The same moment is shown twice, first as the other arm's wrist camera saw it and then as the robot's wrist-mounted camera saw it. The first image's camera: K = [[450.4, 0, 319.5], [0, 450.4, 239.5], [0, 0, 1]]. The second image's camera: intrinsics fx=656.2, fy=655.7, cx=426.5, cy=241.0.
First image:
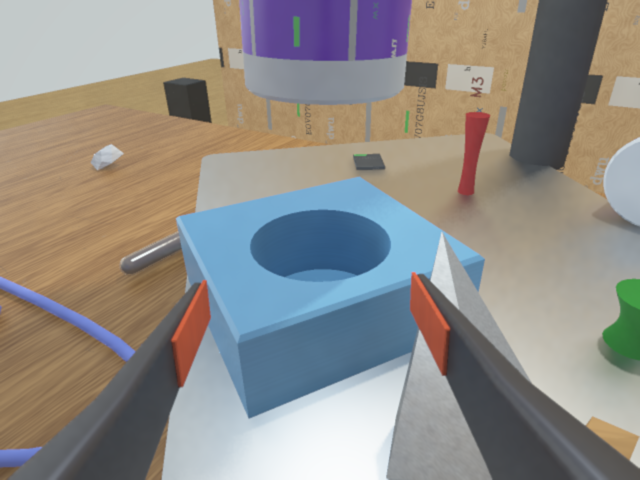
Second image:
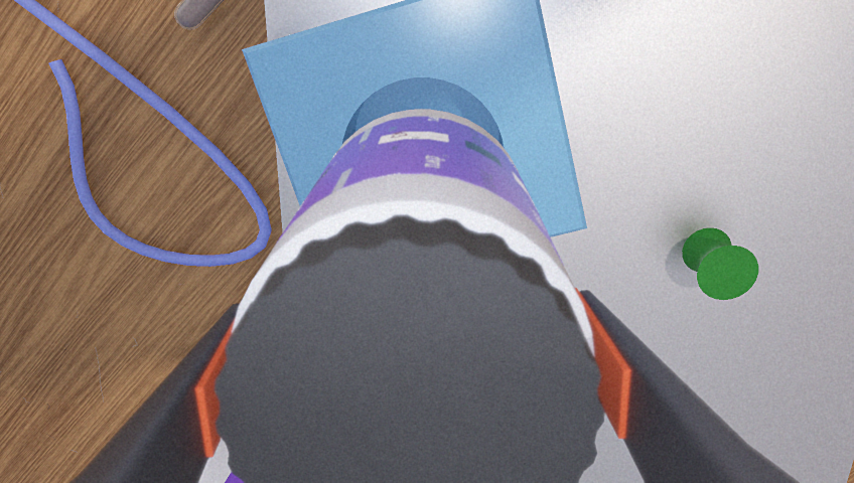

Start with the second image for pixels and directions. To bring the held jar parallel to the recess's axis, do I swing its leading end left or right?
Right

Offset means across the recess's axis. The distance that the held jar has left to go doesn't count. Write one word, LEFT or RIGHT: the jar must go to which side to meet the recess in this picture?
LEFT

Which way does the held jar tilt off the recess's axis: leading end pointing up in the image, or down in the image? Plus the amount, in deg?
Down, 1°

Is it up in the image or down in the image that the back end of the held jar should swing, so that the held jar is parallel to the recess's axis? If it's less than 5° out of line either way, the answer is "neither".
neither

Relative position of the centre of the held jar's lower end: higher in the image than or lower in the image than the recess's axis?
Higher

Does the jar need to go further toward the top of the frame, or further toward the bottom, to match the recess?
Further toward the bottom
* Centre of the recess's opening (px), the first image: [320, 240]
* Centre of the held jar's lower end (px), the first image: [324, 88]
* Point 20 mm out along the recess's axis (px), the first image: [319, 204]
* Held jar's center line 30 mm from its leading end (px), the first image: [325, 9]
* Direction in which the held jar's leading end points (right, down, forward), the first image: [-0.01, 0.88, 0.48]
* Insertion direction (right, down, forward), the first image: [0.02, 0.86, 0.51]
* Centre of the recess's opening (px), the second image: [422, 160]
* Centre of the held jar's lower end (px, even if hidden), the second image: [422, 211]
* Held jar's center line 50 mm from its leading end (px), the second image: [418, 271]
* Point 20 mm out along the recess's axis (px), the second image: [420, 173]
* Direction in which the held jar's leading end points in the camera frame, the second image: [0.01, -0.35, 0.94]
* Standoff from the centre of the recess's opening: 72.6 mm
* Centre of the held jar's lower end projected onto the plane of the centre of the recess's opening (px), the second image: [431, 155]
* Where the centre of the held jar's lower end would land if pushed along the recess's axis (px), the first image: [326, 237]
